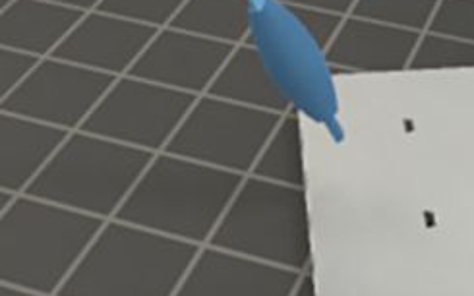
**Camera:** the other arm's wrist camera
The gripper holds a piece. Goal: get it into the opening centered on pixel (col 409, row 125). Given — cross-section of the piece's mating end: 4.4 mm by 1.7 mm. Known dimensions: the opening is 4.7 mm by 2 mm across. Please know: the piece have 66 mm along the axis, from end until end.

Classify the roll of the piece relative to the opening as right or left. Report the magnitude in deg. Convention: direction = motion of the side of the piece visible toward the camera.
Unclear from this view: somewhere between 8° left and 26° right. A closer look or another angle would help.

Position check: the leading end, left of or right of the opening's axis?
left

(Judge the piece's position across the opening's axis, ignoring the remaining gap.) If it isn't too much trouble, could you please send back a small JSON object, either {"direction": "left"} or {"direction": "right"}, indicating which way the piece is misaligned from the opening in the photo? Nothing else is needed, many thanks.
{"direction": "left"}

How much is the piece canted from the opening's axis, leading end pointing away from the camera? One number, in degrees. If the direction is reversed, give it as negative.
-12

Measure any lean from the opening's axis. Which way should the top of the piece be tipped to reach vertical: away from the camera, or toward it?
toward

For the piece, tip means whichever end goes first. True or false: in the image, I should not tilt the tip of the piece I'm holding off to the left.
False

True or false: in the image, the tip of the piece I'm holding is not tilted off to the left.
True

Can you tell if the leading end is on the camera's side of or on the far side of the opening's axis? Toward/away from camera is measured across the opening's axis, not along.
camera's side

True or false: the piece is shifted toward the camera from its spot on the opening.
True
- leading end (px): (340, 137)
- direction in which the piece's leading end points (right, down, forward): [0.45, 0.79, 0.41]
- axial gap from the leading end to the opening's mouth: 10.1 mm
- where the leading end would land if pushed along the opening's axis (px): (340, 174)
